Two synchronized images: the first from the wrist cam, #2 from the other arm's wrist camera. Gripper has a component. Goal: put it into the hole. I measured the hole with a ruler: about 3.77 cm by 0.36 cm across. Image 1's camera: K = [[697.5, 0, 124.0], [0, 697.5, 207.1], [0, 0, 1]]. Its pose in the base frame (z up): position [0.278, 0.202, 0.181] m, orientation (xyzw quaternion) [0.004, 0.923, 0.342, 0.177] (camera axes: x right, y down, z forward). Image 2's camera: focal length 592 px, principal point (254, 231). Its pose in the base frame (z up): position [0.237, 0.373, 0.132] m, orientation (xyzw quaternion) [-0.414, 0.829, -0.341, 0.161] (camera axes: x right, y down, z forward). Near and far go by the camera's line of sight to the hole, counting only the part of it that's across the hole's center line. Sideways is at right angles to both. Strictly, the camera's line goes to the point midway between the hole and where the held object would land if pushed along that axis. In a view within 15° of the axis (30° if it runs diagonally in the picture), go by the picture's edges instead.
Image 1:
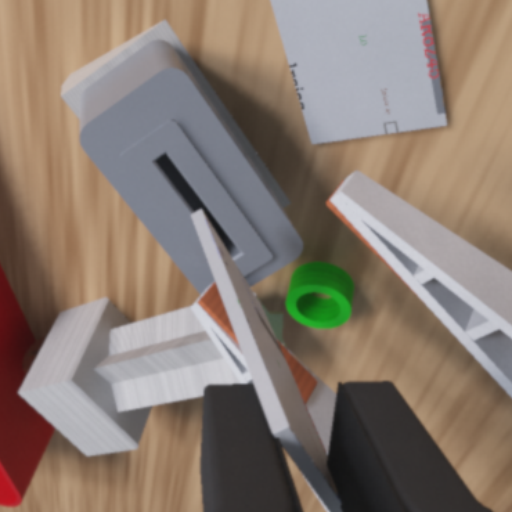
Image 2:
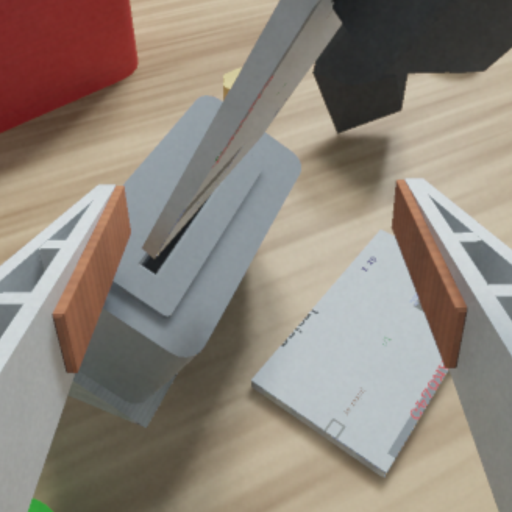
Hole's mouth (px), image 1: (199, 209)
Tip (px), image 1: (227, 262)
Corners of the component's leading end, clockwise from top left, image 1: (190, 214), (201, 208), (261, 305), (251, 310)
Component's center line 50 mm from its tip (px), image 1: (291, 416)
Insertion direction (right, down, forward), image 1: [-0.05, -0.43, 0.90]
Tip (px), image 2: (206, 187)
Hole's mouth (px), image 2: (191, 209)
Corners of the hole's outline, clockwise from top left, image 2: (219, 156), (232, 165), (156, 273), (141, 263)
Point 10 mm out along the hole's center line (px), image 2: (208, 185)
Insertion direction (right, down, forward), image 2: [-0.44, 0.49, 0.75]
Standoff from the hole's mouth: 1.80 cm
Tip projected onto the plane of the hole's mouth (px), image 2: (175, 233)
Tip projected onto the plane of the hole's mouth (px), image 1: (215, 229)
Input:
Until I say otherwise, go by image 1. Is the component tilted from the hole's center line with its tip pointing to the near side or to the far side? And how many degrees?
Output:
Near side, 8°
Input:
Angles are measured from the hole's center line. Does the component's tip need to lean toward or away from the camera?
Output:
It needs to lean away from the camera.
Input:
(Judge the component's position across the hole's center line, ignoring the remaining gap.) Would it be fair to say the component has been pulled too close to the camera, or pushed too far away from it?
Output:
pushed
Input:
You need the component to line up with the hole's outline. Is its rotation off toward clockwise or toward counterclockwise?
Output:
It's off toward clockwise.
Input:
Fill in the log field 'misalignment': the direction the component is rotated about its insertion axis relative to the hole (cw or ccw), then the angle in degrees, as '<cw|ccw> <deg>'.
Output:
cw 5
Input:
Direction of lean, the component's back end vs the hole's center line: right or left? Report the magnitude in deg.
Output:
Right, 2°
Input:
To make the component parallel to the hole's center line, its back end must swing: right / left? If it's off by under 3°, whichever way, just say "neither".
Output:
neither
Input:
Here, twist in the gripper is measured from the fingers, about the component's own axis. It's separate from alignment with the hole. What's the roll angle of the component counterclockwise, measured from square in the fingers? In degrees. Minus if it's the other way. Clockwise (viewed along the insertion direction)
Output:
30
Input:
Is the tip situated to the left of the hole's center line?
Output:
No
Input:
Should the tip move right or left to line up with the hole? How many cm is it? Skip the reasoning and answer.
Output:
Left, 0.23 cm
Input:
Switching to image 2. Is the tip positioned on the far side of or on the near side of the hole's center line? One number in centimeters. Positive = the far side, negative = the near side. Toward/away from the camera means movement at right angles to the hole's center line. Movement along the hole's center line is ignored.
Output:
-0.80
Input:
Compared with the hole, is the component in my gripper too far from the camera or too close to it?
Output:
It's too close to the camera.
